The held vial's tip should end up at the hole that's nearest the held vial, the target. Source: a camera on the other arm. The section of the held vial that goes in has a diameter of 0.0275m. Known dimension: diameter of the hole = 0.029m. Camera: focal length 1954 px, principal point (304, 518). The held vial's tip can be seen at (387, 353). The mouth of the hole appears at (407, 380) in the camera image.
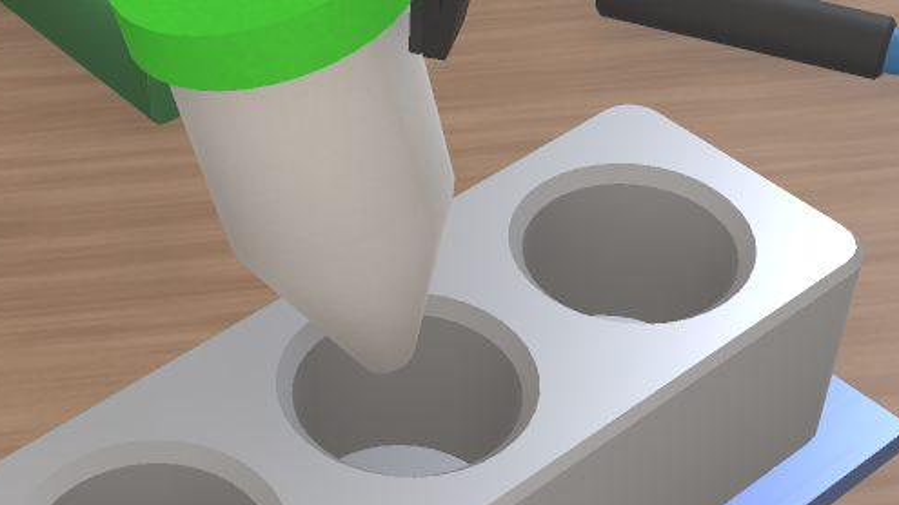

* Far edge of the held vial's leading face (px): (388, 335)
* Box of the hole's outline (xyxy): [291, 302, 522, 464]
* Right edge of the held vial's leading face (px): (413, 349)
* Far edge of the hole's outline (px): (410, 302)
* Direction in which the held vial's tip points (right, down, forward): [0.26, 0.65, 0.71]
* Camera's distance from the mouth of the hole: 24.5 cm
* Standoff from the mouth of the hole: 1.0 mm
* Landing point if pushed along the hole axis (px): (387, 359)
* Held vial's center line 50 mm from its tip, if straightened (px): (398, 12)
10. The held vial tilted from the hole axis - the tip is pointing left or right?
Right
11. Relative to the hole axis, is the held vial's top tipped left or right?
Left
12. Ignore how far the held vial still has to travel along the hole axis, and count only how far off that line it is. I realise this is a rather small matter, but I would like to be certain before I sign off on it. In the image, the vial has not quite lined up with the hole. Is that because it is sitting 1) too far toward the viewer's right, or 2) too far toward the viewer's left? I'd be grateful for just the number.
2
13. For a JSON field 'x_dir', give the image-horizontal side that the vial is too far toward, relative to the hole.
left
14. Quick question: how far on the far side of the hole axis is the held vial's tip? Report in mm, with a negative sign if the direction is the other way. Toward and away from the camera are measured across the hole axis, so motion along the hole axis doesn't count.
3.6
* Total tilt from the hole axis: 14°
